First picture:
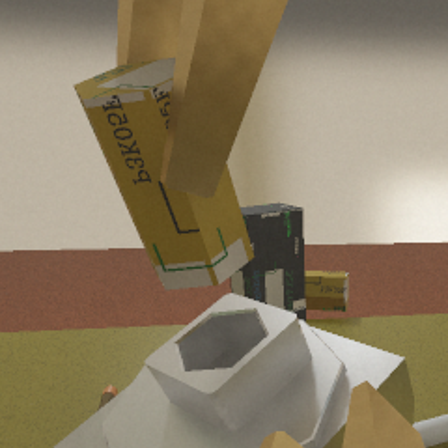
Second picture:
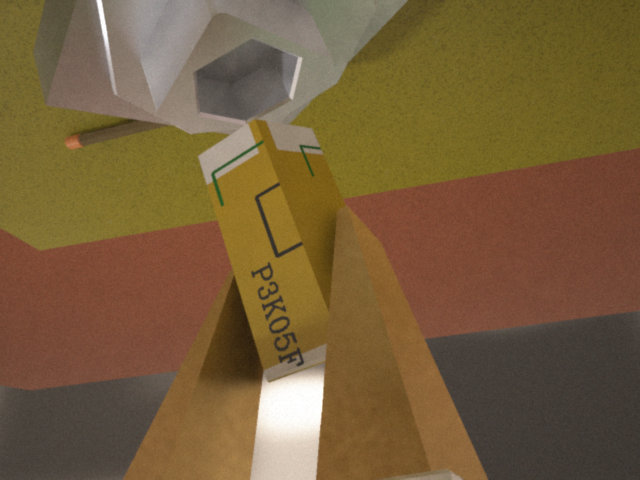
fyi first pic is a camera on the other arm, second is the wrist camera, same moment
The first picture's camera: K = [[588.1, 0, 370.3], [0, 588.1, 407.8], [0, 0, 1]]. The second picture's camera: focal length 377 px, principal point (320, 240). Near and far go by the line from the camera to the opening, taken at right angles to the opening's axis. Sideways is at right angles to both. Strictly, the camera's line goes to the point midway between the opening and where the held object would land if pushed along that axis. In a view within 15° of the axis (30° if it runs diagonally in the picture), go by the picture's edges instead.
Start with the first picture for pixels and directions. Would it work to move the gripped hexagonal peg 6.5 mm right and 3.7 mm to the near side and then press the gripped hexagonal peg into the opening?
Not yet. That move goes the wrong way. Tilt the gripped hexagonal peg's back end 5 degrees left, pivoting on its tip. Twist it 6 degrees clockwise, as seen from its back end. Shift the gripped hexagonal peg 6.5 mm left and 3.7 mm to the near side. Then guide it straight in.

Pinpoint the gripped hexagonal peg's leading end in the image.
(203, 262)

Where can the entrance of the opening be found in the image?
(220, 338)

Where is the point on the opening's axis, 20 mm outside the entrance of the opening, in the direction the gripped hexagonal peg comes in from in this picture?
(197, 294)

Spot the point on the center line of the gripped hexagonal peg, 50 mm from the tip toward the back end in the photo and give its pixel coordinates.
(146, 106)

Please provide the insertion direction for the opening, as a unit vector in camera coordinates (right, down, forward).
[0.21, 0.68, 0.70]

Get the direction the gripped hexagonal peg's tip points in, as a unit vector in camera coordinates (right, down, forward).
[0.13, 0.71, 0.69]

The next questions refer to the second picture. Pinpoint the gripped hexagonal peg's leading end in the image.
(258, 161)

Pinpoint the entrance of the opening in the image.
(248, 87)

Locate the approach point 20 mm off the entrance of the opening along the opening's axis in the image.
(269, 140)

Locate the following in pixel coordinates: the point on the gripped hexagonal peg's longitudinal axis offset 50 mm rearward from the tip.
(319, 326)

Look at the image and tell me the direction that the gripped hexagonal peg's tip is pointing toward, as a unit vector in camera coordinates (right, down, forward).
[-0.35, -0.88, 0.33]

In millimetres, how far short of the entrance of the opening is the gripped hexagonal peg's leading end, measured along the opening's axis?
28.2 mm

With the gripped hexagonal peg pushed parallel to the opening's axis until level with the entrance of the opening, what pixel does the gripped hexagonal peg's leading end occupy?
(228, 83)

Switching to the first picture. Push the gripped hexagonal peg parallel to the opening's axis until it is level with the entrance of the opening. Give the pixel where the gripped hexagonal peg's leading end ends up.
(234, 326)
